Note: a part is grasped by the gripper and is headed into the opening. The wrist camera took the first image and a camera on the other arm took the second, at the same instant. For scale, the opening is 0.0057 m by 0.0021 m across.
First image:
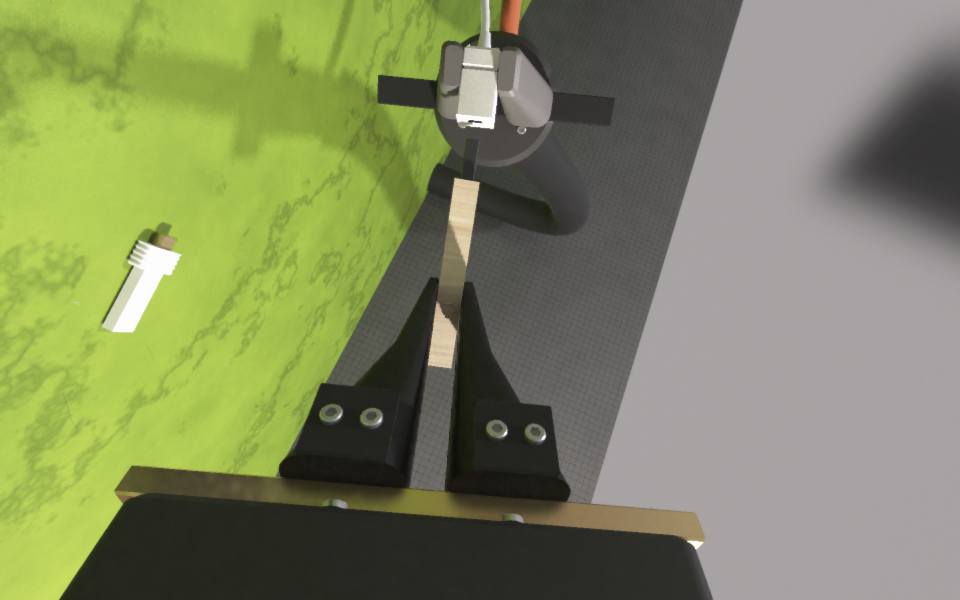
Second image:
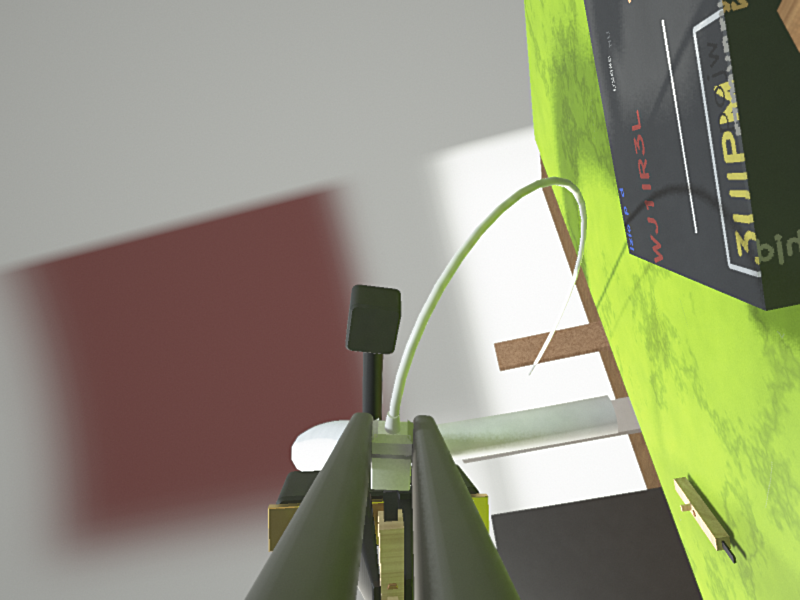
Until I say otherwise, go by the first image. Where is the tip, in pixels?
(473, 139)

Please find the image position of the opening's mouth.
(475, 121)

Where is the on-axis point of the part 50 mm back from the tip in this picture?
(451, 284)

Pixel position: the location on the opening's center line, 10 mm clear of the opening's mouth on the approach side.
(471, 150)

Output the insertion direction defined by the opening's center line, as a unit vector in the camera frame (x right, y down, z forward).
[0.12, -0.99, 0.00]

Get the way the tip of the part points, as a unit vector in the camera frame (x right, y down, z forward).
[0.15, -0.98, -0.11]

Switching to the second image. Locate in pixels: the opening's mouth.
(390, 478)

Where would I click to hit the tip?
(390, 490)

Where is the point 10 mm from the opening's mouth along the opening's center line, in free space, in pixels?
(389, 497)

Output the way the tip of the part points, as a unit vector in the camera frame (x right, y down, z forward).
[0.00, -0.88, -0.48]

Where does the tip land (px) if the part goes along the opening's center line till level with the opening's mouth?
(390, 478)

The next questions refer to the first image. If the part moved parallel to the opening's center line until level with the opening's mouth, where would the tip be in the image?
(475, 121)

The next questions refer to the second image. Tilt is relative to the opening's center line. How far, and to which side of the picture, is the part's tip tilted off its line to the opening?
2° to the left

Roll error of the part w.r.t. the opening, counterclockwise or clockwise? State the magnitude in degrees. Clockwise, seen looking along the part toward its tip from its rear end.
Clockwise, 6°

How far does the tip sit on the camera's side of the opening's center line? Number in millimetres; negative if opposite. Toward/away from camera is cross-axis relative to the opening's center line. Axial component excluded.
0.0

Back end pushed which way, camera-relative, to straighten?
Away from the camera.

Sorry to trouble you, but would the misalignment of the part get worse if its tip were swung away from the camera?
Yes

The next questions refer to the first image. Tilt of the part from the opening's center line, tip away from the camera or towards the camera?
Towards

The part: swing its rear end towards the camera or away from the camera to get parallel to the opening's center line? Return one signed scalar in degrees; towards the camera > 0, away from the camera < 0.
+6

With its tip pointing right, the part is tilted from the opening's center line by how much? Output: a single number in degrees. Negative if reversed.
+2
